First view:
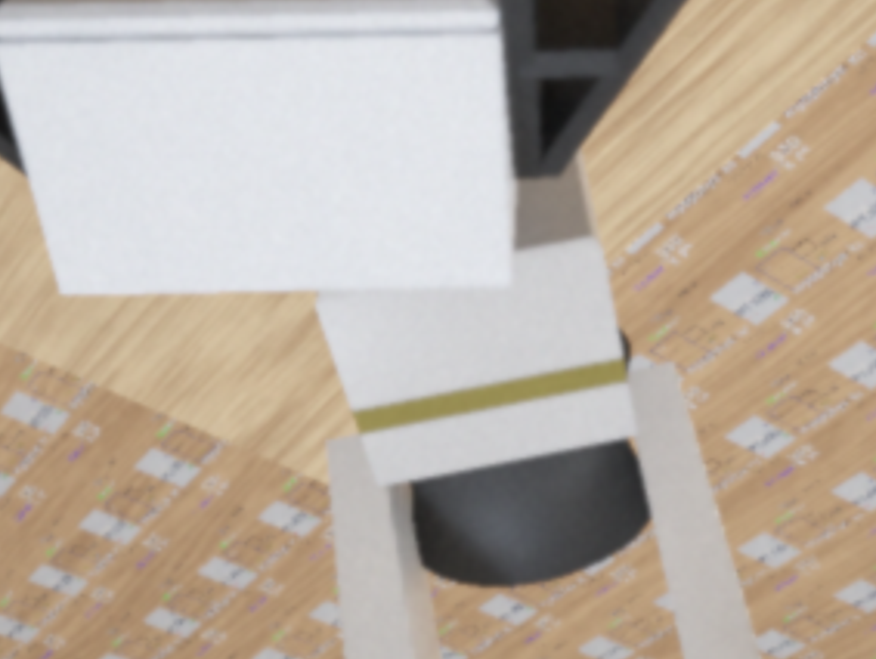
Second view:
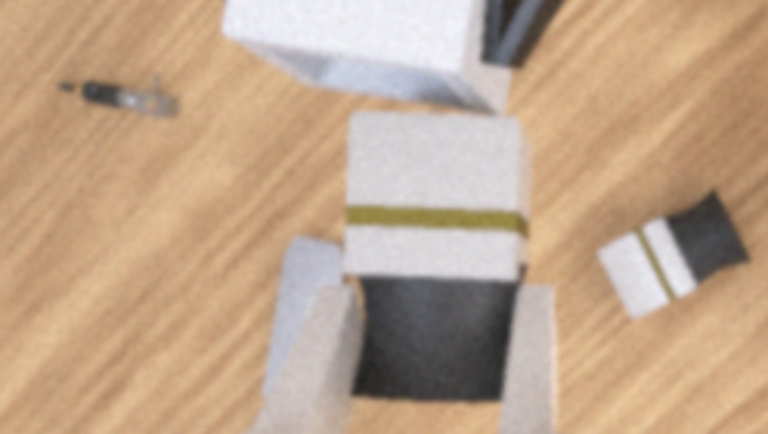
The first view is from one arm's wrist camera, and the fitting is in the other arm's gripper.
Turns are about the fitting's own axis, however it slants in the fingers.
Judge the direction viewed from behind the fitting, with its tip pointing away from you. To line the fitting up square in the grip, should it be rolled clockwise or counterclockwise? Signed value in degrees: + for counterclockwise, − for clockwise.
-0.2
